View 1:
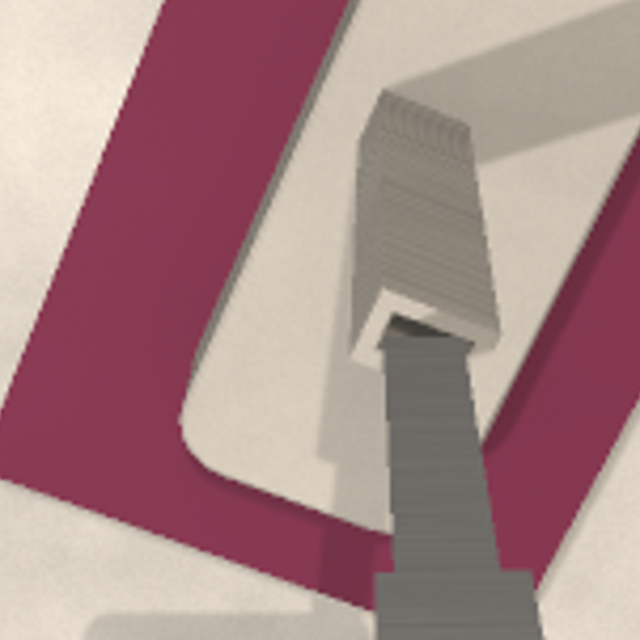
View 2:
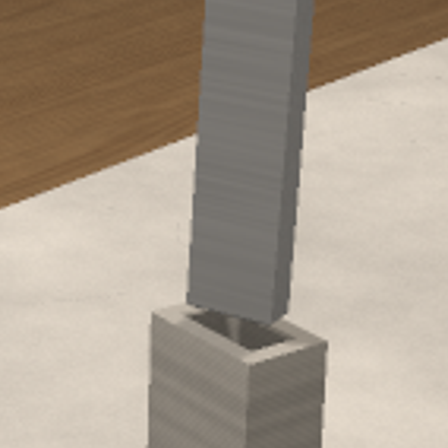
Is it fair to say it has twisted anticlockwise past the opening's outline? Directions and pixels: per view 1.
Yes

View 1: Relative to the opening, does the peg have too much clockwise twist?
No.

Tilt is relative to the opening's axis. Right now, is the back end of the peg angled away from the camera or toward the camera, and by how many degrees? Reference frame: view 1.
Toward the camera, 2 degrees

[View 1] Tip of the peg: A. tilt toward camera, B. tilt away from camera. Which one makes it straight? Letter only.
A
